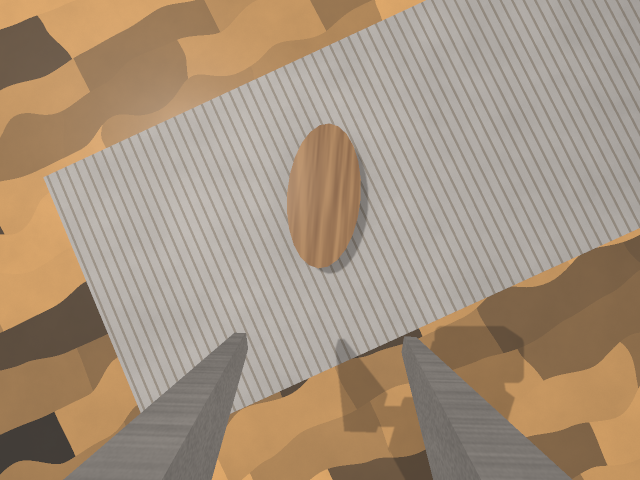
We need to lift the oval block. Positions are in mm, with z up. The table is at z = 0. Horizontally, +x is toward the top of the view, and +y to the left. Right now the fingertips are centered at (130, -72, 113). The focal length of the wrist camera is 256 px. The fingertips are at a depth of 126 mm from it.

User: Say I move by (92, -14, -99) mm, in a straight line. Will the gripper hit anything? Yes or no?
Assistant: Yes

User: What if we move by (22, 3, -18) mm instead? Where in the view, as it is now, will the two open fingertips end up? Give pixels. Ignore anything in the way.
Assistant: (252, 290) and (387, 292)

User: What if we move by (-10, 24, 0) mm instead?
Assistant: (199, 361) and (354, 365)

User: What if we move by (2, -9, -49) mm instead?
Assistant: (281, 311) and (394, 314)

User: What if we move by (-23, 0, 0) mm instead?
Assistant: (246, 386) and (403, 391)
